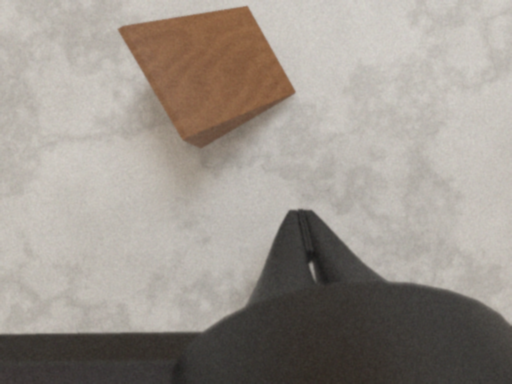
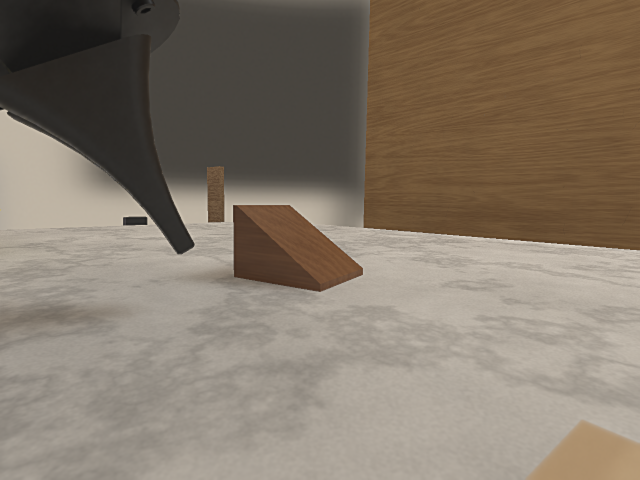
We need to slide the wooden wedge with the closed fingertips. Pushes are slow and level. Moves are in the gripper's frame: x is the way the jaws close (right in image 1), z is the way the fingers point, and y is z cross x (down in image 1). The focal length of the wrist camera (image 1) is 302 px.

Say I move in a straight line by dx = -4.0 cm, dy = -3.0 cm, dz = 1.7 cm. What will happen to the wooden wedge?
It slides, and turns clockwise by about 20° (seen from above).

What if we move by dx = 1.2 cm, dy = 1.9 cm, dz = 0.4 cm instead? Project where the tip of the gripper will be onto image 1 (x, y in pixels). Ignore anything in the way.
(325, 247)

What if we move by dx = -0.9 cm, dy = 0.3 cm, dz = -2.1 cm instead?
(277, 266)

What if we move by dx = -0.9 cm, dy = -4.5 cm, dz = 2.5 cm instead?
(273, 63)
